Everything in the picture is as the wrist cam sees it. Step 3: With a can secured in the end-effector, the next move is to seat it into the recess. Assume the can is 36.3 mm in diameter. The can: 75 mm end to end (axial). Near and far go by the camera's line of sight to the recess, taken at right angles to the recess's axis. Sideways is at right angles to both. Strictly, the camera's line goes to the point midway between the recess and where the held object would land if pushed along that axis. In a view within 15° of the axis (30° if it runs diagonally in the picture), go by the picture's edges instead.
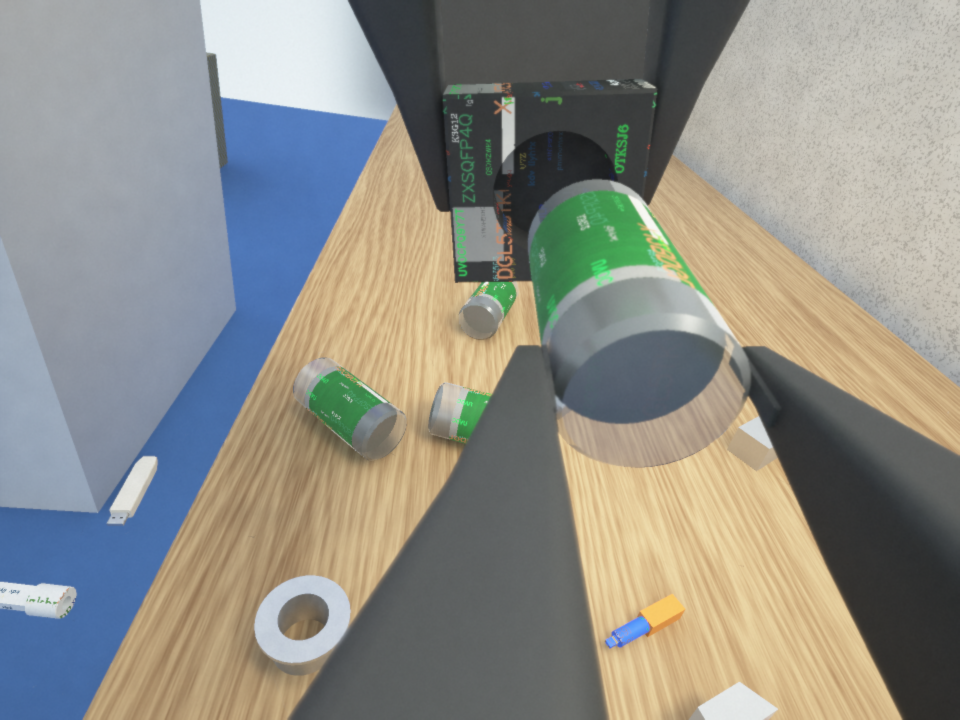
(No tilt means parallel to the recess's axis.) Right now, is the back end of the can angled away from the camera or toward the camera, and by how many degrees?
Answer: Away from the camera, 2 degrees
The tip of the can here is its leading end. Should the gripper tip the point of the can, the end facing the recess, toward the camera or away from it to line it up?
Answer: Away from it
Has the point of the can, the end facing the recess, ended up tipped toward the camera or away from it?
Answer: Toward the camera
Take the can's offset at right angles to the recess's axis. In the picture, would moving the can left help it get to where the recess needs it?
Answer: Yes
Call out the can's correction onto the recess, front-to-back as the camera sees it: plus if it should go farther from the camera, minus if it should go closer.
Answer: -7.1 mm
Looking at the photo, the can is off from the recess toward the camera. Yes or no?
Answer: No
